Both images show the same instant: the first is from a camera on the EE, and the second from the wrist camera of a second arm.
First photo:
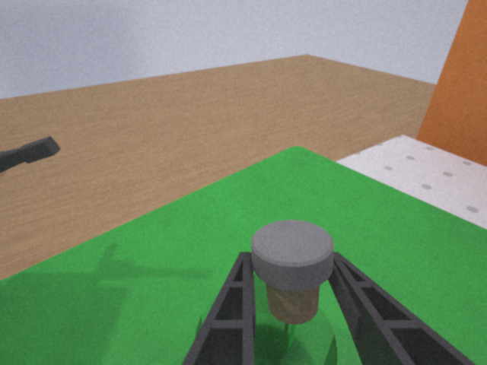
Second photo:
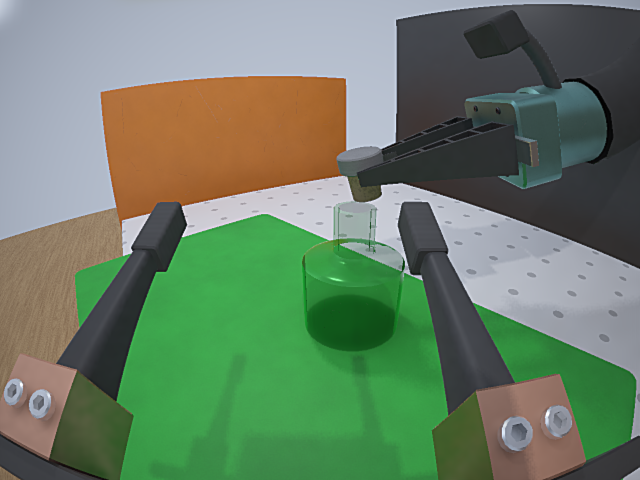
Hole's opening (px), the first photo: (268, 291)
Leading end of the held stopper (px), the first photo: (292, 304)
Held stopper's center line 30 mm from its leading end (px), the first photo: (291, 243)
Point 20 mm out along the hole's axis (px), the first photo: (271, 262)
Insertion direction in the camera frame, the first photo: [0.00, 0.82, 0.57]
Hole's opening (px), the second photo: (355, 207)
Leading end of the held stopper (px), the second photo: (367, 196)
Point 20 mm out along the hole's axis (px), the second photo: (355, 178)
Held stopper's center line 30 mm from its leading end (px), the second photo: (359, 155)
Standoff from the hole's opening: 5 mm
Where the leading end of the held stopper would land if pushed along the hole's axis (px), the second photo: (367, 203)
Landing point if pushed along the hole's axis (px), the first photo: (291, 311)
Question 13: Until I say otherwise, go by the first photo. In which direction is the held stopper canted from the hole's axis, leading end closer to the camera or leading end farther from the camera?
Closer
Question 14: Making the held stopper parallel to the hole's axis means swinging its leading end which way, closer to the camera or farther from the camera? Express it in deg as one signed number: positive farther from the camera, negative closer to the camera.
12
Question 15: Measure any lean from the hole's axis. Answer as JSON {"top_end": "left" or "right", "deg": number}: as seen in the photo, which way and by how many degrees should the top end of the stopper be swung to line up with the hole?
{"top_end": "right", "deg": 7}
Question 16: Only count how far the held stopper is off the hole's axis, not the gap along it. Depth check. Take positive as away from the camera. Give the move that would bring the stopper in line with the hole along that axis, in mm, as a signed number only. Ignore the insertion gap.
+8
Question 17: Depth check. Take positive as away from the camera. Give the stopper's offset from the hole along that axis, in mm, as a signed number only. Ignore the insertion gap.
-8
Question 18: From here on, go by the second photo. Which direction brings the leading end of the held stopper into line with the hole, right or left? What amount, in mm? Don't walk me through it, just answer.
Left, 8 mm
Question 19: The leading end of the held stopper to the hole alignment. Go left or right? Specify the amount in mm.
Left, 8 mm
